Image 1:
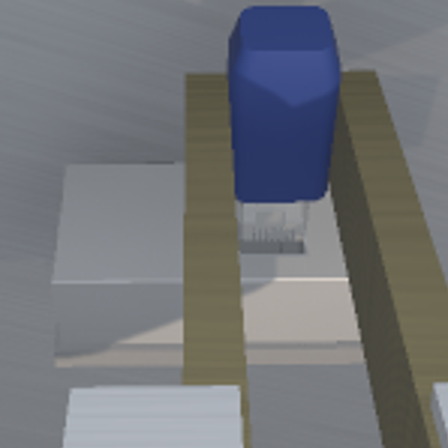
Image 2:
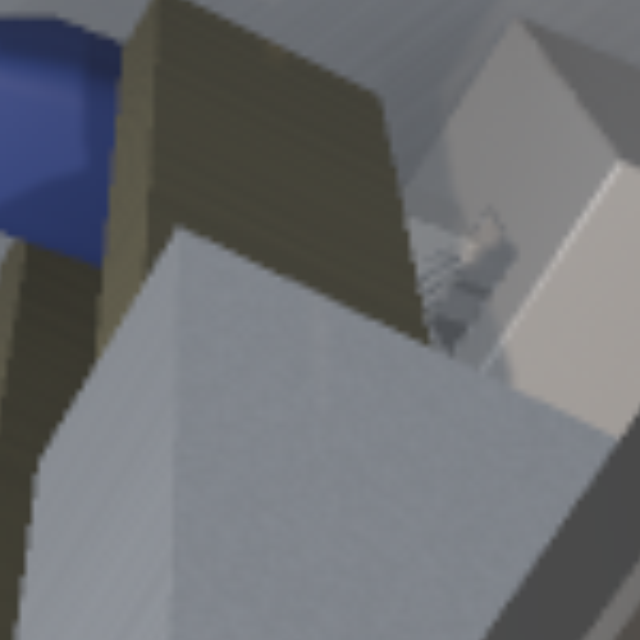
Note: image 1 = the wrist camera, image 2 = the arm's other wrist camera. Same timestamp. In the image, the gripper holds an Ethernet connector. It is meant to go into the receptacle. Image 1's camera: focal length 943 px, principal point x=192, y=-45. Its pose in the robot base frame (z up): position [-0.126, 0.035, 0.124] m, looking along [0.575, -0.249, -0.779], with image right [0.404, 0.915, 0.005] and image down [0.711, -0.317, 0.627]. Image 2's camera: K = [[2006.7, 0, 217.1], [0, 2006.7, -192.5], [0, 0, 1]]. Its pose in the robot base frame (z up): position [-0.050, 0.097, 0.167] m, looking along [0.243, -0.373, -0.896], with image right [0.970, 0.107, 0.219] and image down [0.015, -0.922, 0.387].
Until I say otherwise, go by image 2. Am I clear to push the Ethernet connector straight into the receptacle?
Yes. It's lined up and straight, so push it straight in.

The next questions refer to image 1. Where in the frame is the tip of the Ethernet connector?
x=272, y=226

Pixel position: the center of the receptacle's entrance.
x=271, y=238

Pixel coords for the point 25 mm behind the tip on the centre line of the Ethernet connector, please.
x=278, y=137

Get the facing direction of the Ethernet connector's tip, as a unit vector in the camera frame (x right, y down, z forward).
[0.01, 0.78, 0.62]

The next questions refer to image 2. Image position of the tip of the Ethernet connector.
x=437, y=272

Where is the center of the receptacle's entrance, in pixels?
x=469, y=283

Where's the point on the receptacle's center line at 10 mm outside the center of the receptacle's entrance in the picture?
x=382, y=252

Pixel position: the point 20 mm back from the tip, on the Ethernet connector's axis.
x=257, y=206

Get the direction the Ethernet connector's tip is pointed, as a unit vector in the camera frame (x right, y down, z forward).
[0.85, 0.38, 0.37]

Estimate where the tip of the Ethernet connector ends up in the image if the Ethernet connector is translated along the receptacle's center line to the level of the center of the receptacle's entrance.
x=469, y=283

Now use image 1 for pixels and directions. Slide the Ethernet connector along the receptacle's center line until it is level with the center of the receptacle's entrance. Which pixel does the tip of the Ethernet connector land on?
x=271, y=238
